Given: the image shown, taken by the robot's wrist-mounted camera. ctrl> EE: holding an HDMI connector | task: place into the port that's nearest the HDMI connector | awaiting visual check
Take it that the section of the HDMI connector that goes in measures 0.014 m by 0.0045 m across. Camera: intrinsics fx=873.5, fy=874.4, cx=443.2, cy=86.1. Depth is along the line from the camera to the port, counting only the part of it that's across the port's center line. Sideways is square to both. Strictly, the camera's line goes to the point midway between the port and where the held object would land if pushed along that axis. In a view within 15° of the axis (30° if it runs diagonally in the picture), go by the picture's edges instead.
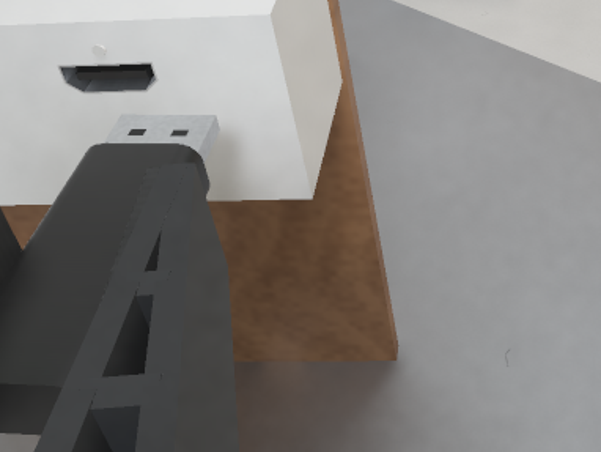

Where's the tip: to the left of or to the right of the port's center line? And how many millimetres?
right, 11 mm

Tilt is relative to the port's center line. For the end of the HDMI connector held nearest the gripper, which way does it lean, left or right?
left

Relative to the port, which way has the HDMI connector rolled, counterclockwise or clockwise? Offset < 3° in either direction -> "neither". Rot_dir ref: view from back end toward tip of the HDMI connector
neither

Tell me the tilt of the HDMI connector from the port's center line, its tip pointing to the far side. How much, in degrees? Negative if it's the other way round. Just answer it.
-1.3
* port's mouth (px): (109, 78)
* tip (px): (172, 126)
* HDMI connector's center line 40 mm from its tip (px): (44, 361)
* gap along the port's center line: 10 mm
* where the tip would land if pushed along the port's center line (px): (193, 83)
